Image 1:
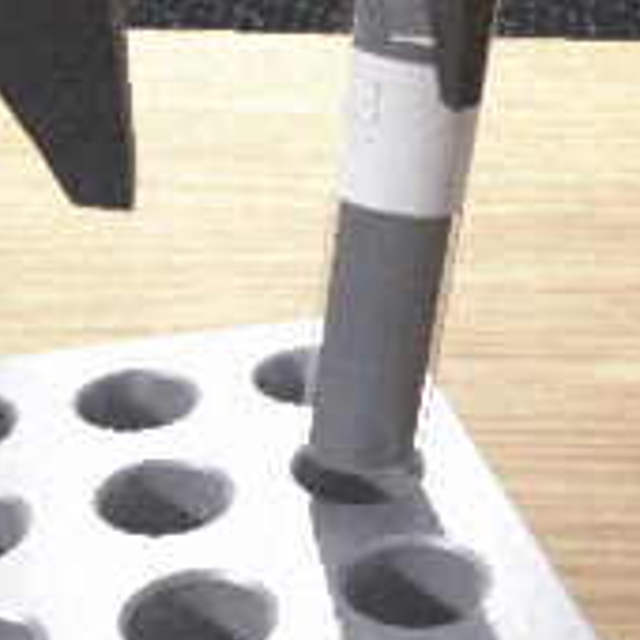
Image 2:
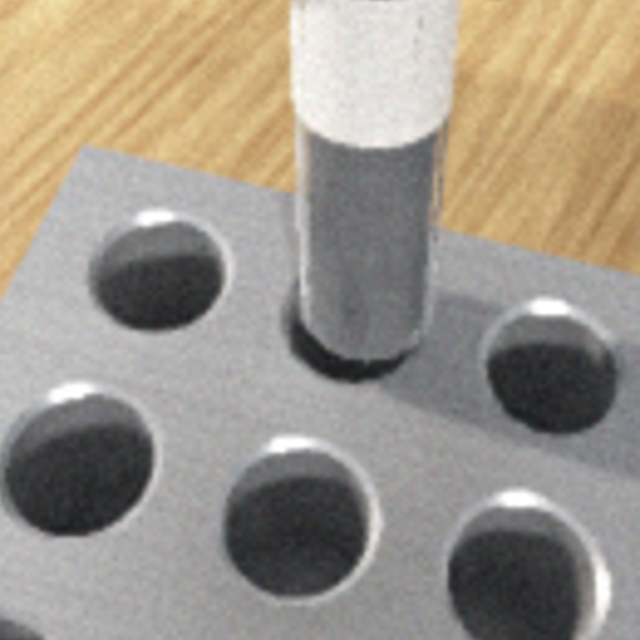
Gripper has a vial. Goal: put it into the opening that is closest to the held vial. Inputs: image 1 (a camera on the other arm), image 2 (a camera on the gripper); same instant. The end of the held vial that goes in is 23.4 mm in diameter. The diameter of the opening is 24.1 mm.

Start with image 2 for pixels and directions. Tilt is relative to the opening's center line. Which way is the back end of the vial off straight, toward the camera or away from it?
Away from the camera, by 10°.

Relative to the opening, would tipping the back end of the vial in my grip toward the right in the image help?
Yes

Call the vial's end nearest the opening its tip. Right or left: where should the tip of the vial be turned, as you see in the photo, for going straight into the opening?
left

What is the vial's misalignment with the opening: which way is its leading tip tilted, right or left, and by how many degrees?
Right, 4 degrees

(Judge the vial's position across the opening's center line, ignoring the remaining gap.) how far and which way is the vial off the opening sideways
2.3 mm right
